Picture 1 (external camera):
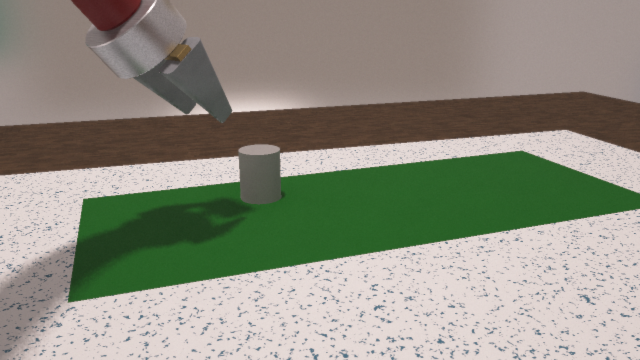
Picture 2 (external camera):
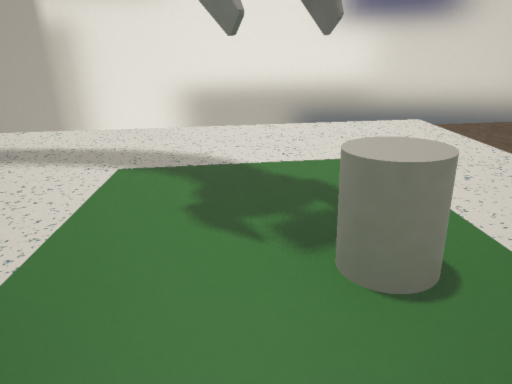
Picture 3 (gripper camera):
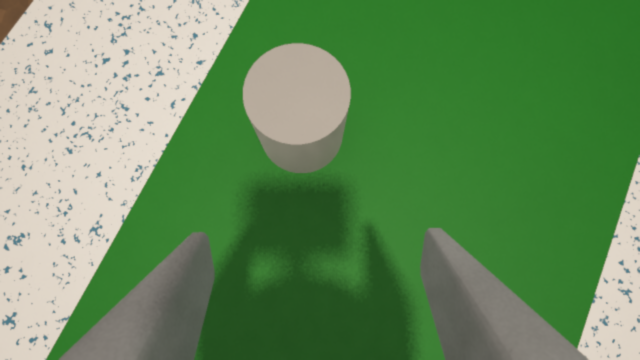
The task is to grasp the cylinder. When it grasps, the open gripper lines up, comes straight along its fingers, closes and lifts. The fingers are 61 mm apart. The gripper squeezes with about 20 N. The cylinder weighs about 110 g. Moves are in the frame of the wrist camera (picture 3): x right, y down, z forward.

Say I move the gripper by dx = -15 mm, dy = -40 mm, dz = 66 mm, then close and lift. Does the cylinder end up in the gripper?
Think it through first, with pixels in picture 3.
Open fingertips: (217, 139) and (352, 137)
Their height above the table: 60 mm
Way in: clear.
The fingers overlap it by 3 mm from their tips.
They meet a corner or a slope.
That's too steep for friction to hold.
Answer: No
